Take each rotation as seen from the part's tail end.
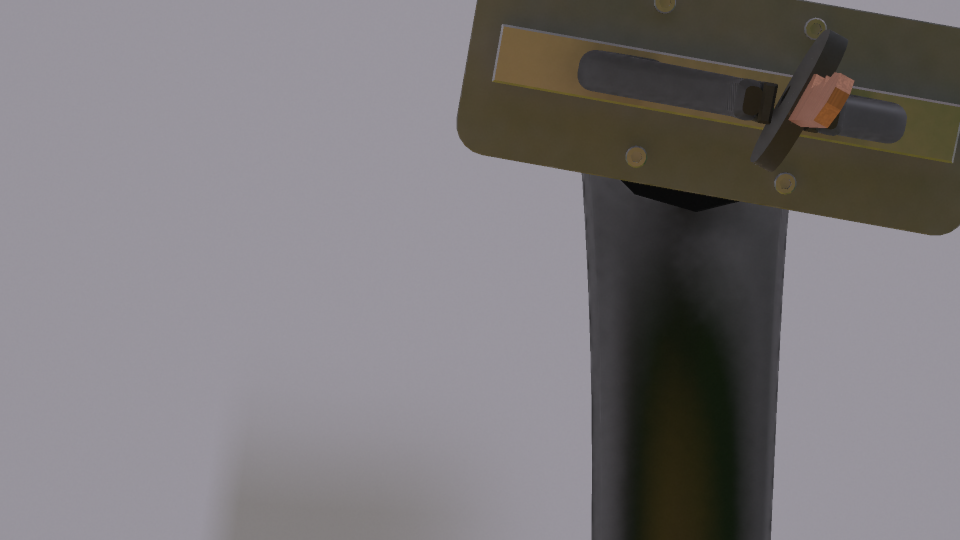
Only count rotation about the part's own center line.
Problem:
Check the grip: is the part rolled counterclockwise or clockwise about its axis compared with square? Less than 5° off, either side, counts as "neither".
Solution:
counterclockwise

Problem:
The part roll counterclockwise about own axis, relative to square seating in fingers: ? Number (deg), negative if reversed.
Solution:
19
